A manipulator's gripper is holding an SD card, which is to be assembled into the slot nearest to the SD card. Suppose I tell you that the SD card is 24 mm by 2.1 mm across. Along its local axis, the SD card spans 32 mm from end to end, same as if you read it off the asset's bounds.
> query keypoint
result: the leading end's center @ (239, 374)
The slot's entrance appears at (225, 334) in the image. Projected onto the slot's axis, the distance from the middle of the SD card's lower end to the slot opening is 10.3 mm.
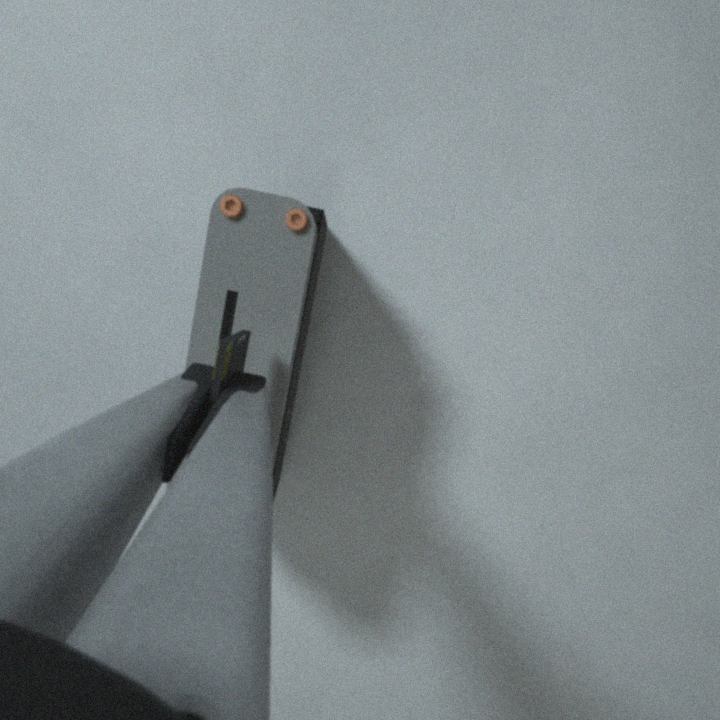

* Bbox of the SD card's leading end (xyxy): [227, 329, 251, 418]
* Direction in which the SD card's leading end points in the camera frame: [-0.04, -0.13, 0.99]
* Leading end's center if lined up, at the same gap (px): (217, 338)
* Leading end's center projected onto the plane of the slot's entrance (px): (245, 368)
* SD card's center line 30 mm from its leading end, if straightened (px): (215, 398)
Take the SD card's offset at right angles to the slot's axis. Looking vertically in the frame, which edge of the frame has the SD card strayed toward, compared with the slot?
The bottom edge
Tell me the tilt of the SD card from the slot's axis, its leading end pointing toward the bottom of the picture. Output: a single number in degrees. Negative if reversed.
1
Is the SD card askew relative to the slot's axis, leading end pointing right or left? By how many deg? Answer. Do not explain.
0 degrees
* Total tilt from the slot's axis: 1 degree
